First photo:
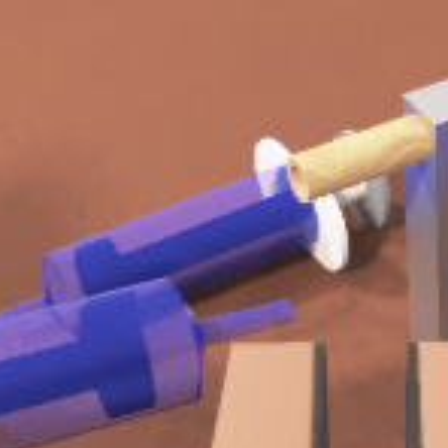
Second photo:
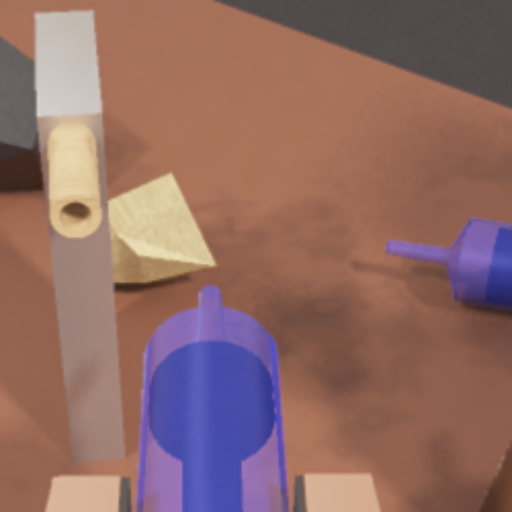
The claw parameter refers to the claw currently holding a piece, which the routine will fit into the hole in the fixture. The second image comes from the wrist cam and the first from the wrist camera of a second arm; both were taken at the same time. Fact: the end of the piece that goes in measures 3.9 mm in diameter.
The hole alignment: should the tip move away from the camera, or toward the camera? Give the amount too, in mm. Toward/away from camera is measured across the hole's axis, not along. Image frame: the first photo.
away, 9.6 mm

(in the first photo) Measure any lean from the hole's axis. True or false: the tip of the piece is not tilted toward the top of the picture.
True

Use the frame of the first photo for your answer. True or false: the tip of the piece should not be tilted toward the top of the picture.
False

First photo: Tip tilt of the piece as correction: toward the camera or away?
As correction, the tip should be tilted 3° away from the camera.

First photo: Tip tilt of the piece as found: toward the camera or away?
As found, the tip is tilted 3° toward the camera.

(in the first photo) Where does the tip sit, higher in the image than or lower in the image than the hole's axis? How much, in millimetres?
lower, 17.9 mm

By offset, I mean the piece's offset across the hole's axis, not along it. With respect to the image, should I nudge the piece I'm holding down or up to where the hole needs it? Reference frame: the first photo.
up

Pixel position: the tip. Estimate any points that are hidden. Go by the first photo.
x=290, y=310

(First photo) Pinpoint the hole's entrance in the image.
x=297, y=179

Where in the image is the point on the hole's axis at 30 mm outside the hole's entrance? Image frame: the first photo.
x=115, y=243

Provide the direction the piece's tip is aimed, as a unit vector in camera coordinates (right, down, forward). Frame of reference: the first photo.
[0.92, -0.25, 0.30]

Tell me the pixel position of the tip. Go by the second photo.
x=210, y=295

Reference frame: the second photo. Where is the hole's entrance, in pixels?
x=75, y=216

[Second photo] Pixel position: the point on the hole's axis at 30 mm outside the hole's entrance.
x=82, y=339

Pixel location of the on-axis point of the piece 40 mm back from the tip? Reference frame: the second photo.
x=212, y=474

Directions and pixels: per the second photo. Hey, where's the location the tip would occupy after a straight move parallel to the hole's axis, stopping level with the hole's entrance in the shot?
x=202, y=251

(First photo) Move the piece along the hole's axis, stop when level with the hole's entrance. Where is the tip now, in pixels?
x=359, y=284

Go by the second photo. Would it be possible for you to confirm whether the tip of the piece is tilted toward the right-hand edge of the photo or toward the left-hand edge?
It is tilted toward the right-hand edge.

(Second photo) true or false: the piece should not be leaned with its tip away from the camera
true

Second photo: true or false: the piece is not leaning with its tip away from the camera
false
